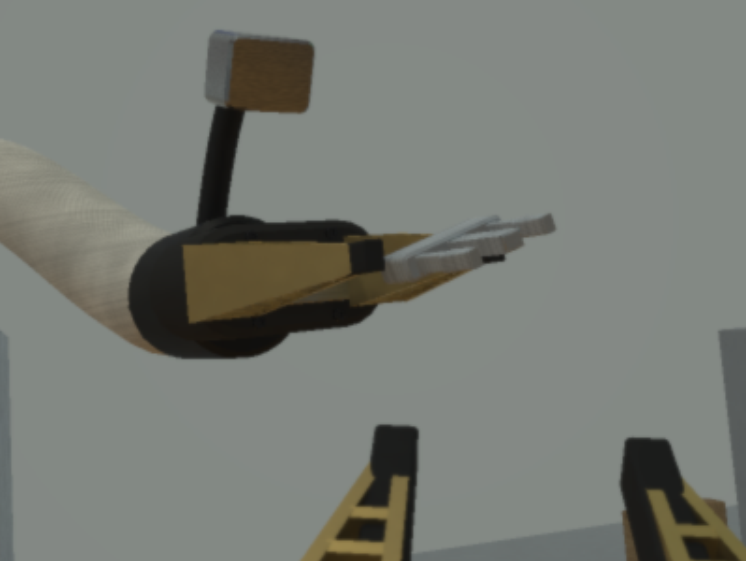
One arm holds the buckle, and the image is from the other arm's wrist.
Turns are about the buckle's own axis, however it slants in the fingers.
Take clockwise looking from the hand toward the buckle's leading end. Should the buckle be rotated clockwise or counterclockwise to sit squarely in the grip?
Counterclockwise
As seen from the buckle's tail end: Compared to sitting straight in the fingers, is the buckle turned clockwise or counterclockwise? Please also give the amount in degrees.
17.2° clockwise
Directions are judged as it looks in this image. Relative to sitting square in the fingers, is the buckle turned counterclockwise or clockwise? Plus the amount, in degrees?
17.2° counterclockwise
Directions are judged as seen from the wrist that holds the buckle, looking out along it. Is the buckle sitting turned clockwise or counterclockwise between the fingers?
Clockwise
